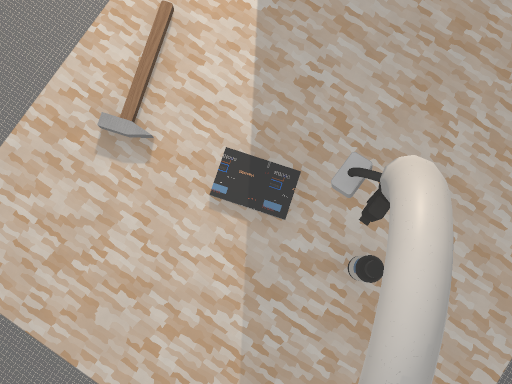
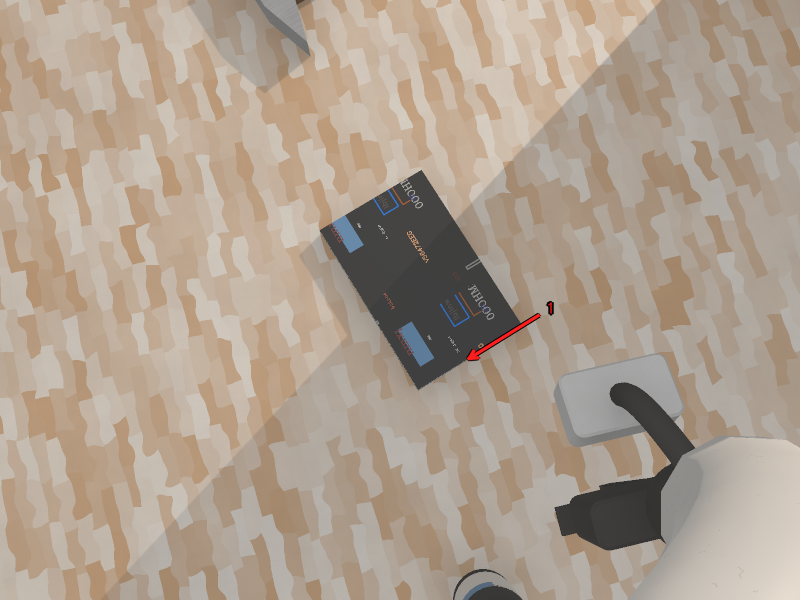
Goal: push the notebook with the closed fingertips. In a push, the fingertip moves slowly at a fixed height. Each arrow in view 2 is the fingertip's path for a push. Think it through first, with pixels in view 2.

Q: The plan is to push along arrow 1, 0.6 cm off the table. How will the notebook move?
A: Center of mass: [419, 278]
Path: [538, 315] to [468, 358]
Looking along the push, its line passes 7.4 cm left of the center of mass.
Pushing on the left turns it clockwise.
Answer: It slides, and turns clockwise by about 25° (seen from above).
